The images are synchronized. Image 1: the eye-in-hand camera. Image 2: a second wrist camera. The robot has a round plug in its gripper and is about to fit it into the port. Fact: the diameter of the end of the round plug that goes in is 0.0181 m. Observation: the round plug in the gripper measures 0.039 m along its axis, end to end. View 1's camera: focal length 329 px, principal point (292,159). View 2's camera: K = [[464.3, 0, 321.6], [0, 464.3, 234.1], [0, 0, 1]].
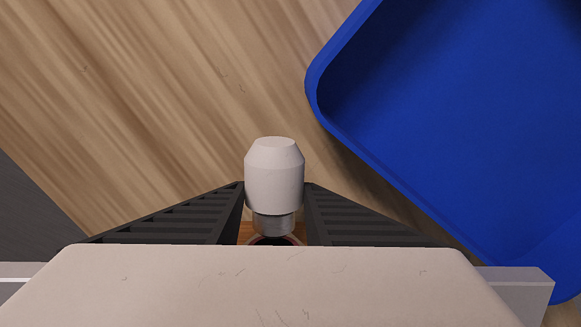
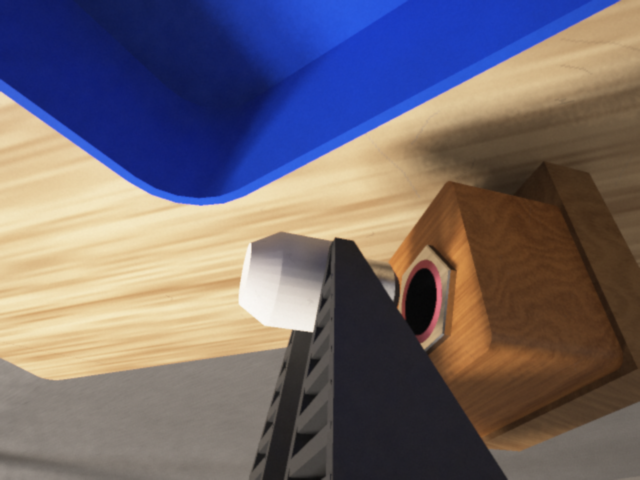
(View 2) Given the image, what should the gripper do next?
It's lined up and straight, so push it straight in.
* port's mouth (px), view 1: (273,248)
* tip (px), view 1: (273,230)
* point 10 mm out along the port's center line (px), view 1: (273,228)
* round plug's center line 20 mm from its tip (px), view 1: (274,187)
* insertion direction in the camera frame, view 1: [-0.03, 0.95, 0.32]
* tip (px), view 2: (389,296)
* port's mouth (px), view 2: (420,301)
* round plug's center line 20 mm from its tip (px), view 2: (318,285)
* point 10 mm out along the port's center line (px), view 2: (386,295)
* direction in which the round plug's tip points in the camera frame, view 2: [0.96, 0.18, 0.23]
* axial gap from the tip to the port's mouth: 9 mm
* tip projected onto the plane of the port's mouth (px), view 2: (420,301)
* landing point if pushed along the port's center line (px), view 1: (273,248)
